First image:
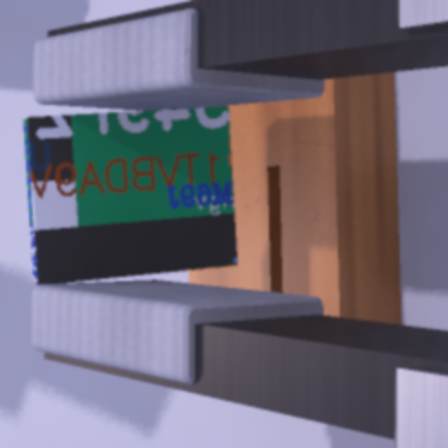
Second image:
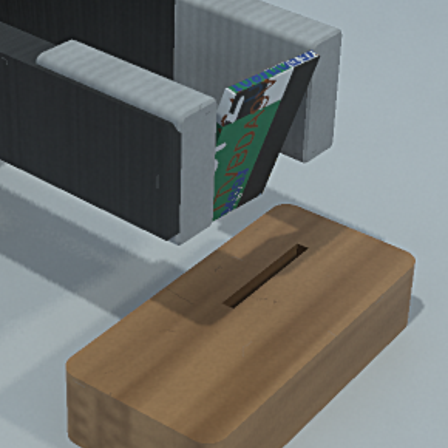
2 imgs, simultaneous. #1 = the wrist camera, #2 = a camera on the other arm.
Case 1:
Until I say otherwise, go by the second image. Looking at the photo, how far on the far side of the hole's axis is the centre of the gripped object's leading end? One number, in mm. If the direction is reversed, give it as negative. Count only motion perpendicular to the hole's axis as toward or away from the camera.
-4.0

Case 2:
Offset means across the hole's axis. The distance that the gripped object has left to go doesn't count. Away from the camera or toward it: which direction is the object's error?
Toward the camera.

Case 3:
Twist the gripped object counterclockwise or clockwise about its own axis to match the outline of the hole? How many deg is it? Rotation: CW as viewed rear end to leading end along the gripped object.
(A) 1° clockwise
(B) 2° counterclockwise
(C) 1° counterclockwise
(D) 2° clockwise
B

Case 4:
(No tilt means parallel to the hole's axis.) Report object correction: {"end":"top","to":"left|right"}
{"end":"top","to":"left"}

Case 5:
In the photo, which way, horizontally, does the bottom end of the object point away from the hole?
Left

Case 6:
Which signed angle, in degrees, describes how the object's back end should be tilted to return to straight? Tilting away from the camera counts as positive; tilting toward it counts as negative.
+6°

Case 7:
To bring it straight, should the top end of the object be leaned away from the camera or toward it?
Lean it 6 degrees away from the camera.

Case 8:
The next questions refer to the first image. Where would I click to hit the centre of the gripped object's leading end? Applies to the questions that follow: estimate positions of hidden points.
(230, 185)

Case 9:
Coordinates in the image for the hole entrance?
(275, 241)

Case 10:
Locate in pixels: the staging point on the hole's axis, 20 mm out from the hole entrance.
(184, 243)

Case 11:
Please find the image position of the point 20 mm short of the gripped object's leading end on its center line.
(107, 195)

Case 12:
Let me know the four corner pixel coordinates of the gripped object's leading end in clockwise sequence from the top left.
(222, 106), (229, 105), (238, 265), (231, 264)

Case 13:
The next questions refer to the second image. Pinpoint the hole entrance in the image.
(266, 274)

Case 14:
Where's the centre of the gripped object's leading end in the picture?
(217, 213)

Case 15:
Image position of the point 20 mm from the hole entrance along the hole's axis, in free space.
(272, 183)

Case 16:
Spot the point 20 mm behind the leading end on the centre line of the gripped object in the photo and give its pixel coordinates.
(252, 127)

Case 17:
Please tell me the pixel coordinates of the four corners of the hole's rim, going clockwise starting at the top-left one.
(221, 303), (297, 243), (308, 248), (233, 308)

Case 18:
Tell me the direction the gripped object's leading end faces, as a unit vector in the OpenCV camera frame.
[-0.33, 0.76, 0.56]

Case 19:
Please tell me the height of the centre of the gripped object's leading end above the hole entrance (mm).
15.6 mm

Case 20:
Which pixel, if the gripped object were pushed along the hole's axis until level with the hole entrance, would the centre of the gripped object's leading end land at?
(214, 285)

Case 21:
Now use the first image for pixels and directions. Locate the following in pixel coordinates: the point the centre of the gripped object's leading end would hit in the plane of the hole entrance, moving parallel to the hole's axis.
(301, 186)

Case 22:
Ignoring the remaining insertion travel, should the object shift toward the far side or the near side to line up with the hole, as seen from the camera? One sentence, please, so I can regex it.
It should shift toward the far side.

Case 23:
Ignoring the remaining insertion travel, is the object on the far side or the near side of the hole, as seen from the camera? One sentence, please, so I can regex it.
It is on the near side.
